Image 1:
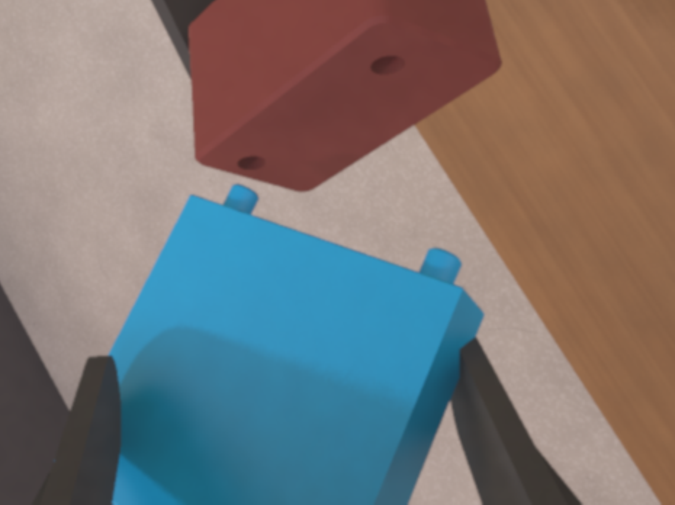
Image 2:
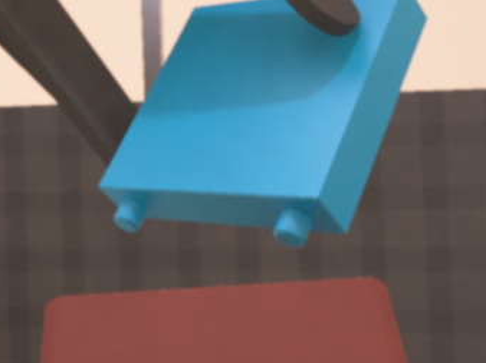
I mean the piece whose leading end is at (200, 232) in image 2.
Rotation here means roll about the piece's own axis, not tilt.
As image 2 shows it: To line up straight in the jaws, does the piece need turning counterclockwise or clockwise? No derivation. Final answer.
Counterclockwise

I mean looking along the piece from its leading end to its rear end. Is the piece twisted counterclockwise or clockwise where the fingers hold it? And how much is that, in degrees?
Clockwise, 27.9 degrees

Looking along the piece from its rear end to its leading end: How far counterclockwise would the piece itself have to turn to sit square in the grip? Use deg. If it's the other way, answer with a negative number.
-27.9
